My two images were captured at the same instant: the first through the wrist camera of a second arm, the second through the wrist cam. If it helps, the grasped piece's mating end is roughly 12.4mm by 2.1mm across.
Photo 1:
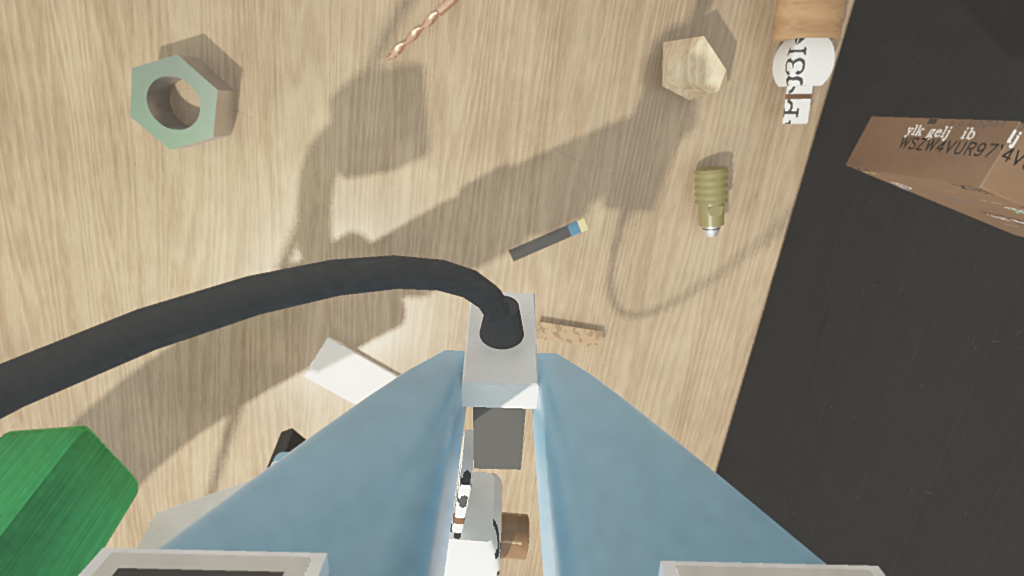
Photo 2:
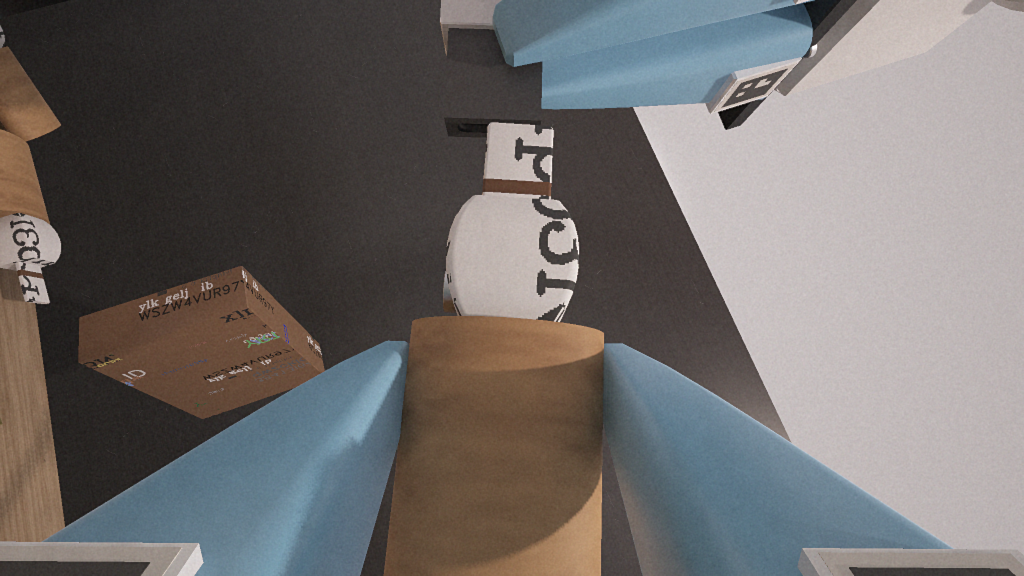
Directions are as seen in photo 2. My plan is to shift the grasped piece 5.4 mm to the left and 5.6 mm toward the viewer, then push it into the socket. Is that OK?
No. That move goes the wrong way. Tilt the grasped piece's rear end 2° to the right and 7° away from the viewer, pivoting on its tip. Move the grasped piece 5.4 mm to the left and 5.6 mm away from the viewer. Then guide it straight in.
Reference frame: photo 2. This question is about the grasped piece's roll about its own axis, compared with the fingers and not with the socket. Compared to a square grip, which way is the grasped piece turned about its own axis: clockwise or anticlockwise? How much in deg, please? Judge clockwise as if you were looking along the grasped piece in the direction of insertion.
0°
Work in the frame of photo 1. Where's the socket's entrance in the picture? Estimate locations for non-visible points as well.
[498, 426]
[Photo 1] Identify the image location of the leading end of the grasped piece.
[468, 456]
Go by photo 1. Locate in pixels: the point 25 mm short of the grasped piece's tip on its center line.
[456, 519]
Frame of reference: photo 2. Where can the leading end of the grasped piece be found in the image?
[520, 127]
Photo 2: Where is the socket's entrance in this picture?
[493, 128]
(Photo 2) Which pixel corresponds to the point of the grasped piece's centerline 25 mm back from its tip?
[512, 251]
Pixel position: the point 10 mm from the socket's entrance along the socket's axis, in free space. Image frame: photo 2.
[491, 176]
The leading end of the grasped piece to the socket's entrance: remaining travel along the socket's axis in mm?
2.1 mm
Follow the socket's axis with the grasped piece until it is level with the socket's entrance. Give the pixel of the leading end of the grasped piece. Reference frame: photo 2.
[521, 116]
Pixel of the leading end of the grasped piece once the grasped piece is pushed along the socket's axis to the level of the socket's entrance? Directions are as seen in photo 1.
[467, 449]
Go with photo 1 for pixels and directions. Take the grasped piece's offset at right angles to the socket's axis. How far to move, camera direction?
5.2 mm away from the camera.
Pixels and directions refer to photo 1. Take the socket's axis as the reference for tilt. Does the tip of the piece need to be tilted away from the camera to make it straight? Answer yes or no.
yes
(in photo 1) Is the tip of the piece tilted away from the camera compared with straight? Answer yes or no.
no
